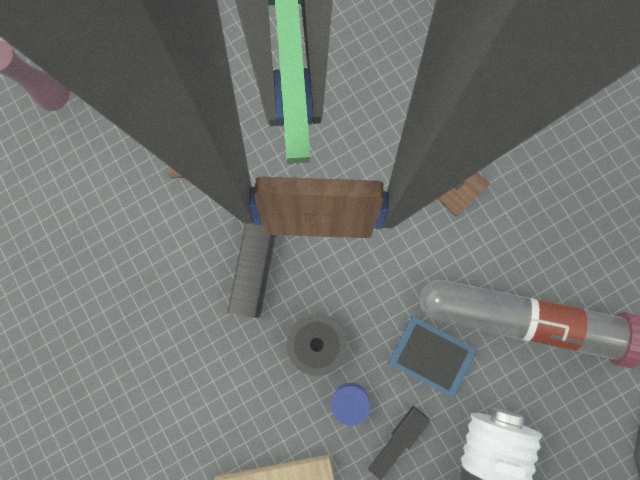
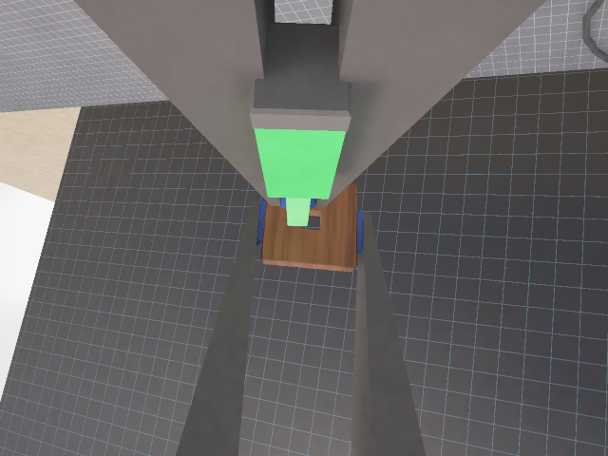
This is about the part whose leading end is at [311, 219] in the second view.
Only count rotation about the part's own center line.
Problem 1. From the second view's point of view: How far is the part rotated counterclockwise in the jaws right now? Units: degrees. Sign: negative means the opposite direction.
0.0
